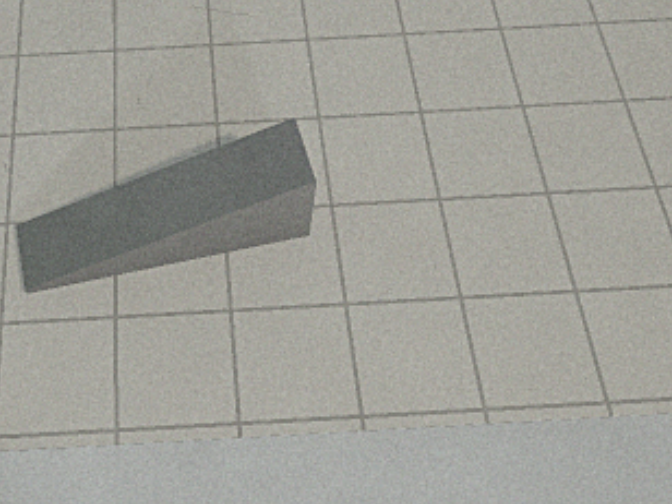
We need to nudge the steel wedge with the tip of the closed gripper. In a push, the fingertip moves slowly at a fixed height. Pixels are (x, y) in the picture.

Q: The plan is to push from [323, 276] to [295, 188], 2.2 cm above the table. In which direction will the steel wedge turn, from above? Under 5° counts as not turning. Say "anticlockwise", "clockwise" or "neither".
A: anticlockwise

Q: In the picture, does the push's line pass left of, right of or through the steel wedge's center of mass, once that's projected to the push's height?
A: Right of it

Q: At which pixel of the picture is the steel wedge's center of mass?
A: [201, 206]

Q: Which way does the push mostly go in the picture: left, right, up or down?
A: up
